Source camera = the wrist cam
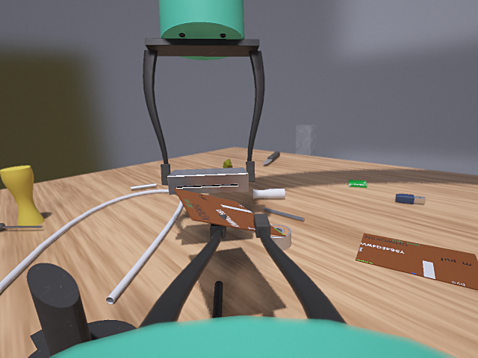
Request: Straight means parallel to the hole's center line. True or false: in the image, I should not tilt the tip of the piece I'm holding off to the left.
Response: True

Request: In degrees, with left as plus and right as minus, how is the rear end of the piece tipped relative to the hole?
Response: -14°

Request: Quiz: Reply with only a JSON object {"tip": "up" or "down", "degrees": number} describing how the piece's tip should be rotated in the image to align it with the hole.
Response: {"tip": "up", "degrees": 2}

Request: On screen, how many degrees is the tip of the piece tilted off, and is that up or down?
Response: 2°, down

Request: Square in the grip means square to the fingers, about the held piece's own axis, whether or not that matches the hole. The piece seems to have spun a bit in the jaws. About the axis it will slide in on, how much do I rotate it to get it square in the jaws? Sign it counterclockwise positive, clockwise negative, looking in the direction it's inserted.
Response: 18°

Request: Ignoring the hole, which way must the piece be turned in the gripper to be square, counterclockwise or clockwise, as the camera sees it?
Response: It must be turned counterclockwise in the gripper.

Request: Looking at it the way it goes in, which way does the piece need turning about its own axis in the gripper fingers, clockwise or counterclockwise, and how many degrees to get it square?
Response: 18° counterclockwise

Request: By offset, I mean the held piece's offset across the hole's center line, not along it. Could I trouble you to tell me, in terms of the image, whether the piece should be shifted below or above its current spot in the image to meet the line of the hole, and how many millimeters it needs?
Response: Above, 4 mm

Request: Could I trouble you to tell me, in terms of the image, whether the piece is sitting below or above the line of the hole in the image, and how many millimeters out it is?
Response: Below, 4 mm

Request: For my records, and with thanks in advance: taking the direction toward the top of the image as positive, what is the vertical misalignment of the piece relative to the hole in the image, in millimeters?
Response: -4 mm

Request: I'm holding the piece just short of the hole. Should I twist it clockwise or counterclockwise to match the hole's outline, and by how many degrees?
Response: Counterclockwise, 18 degrees.
